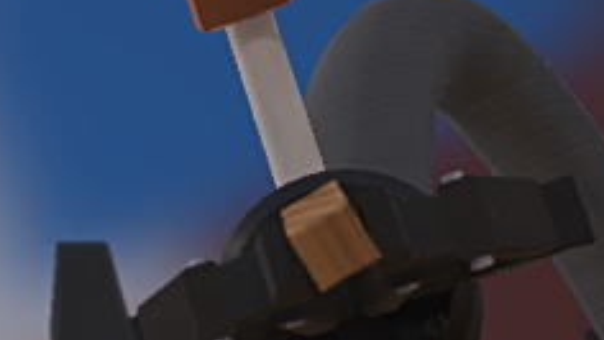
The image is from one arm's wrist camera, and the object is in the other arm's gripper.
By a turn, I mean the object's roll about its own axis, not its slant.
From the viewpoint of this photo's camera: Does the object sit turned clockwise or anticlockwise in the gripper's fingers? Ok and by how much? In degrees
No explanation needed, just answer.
anticlockwise, 13°

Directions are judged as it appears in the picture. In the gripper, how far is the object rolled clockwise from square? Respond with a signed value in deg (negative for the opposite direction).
-13

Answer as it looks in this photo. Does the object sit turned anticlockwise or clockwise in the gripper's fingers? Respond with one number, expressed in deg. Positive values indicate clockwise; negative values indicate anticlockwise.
-13

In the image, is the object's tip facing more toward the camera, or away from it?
toward
